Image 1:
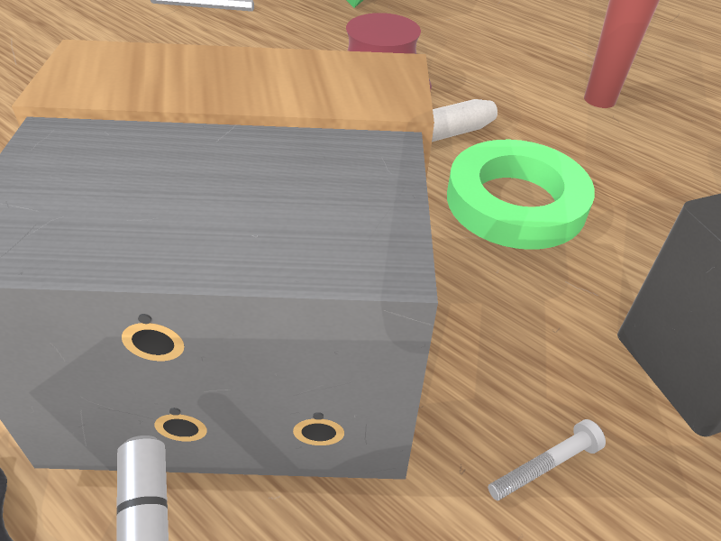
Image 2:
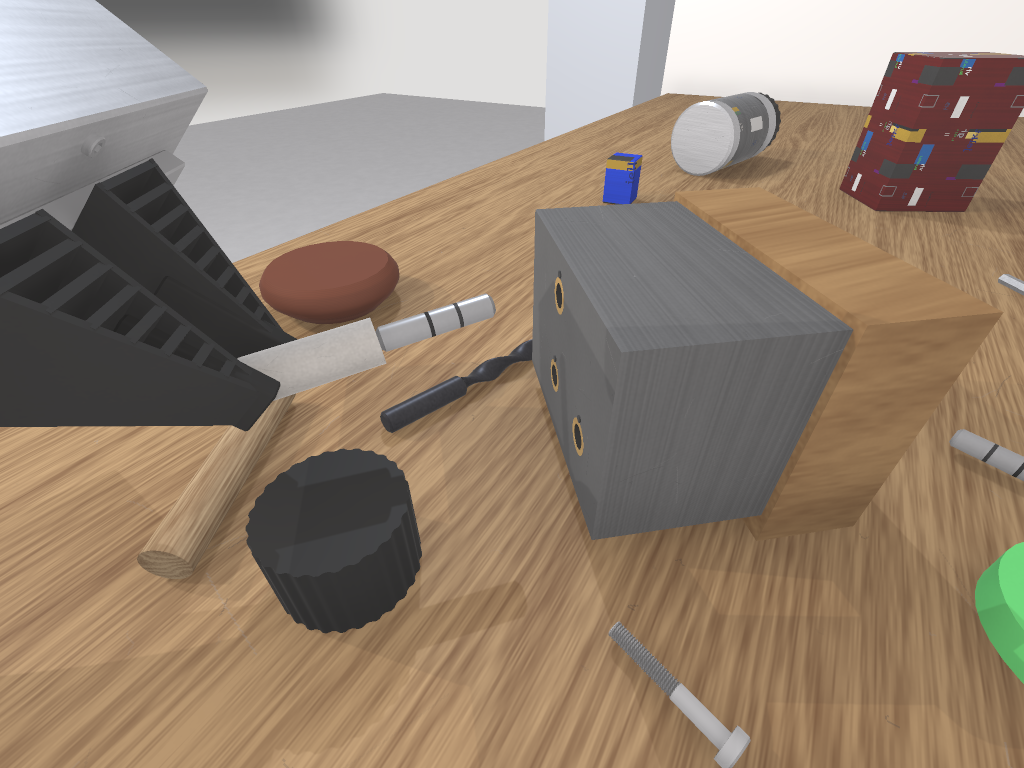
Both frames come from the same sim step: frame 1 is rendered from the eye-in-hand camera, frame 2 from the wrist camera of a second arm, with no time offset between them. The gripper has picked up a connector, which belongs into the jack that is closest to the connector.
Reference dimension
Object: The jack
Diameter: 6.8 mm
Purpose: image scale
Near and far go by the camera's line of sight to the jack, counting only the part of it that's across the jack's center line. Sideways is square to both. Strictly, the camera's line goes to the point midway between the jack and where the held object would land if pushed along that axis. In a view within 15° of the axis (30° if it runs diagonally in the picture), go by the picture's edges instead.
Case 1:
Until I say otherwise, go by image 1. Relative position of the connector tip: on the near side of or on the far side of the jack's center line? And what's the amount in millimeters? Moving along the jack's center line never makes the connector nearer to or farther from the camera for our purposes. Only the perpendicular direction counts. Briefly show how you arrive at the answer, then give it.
Image 1: leading end at [141, 442], jack at [153, 342]
Image 2: leading end at [492, 304], jack at [559, 295]
Let g be the gap along the axis, d the offset away from image 1's camera, and s the offset to the right in image 1
s ≈ 2.6 mm
In image 1 it looks 13.9 mm out along the axis: 0.81 g + 0.58 d - 0.01 s = 13.9
In image 2 it looks 0.8 mm across the axis (down is positive): 0.66 d + 0.75 s = 0.8
Solving: g = 18.4 mm, d = -1.7 mm
Final answer: 1.7 mm to the near side
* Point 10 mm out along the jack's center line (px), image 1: [136, 394]
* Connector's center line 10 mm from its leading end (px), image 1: [142, 513]
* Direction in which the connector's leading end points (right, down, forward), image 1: [-0.22, -0.77, 0.59]
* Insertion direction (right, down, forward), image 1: [0.01, -0.71, 0.70]
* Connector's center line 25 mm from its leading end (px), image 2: [398, 334]
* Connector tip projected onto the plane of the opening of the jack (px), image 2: [562, 298]
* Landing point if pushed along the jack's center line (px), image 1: [171, 340]

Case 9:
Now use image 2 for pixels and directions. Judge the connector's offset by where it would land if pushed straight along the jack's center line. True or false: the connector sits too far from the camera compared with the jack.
False

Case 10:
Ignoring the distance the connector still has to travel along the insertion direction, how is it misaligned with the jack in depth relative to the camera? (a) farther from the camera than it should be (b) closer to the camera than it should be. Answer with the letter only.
b
